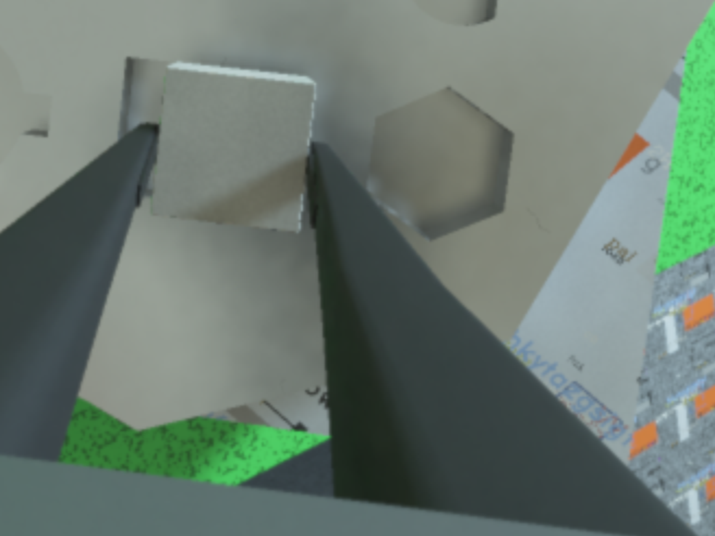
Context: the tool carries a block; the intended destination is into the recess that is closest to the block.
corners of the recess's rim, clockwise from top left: (126, 56), (263, 72), (247, 210), (111, 192)
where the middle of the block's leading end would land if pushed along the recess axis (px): (238, 127)

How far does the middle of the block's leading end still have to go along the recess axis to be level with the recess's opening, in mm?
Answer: Can't tell exactly from nearly end-on: probably 0 to 17 mm. A side view would settle it.
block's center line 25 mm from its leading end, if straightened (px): (225, 146)
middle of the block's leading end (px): (234, 133)
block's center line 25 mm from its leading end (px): (232, 147)

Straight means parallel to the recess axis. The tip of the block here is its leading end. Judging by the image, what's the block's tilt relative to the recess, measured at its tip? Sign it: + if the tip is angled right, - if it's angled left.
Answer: -3.4°
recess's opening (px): (186, 133)
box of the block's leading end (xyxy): [163, 62, 306, 204]

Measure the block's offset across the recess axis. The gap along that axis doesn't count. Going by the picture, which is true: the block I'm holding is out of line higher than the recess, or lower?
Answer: higher
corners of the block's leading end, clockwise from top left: (177, 62), (306, 76), (291, 204), (163, 189)
